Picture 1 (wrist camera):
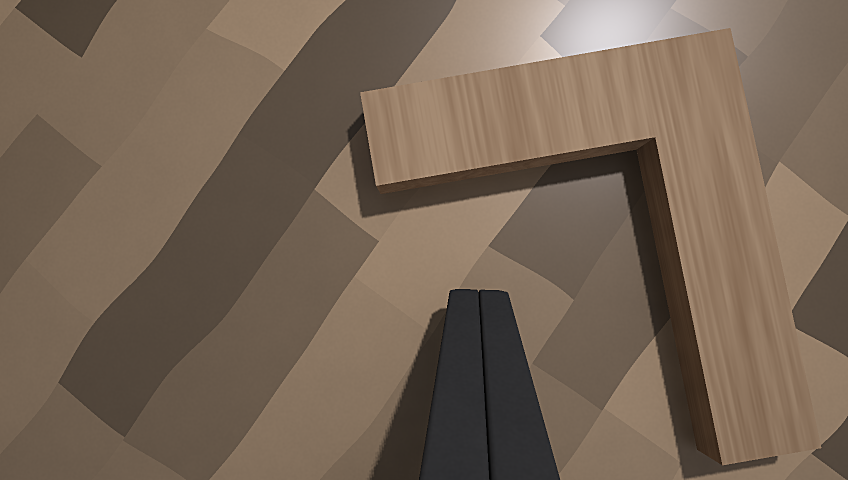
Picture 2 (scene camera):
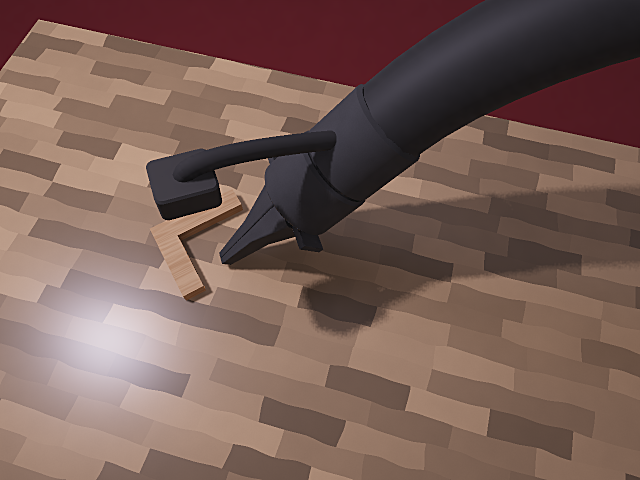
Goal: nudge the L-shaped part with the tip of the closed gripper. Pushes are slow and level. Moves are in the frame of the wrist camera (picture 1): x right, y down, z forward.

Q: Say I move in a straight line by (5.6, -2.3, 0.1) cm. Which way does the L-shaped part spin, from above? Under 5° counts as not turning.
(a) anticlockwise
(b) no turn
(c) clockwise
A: a

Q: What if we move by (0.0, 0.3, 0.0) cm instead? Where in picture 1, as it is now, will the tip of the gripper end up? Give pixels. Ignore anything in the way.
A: (477, 317)
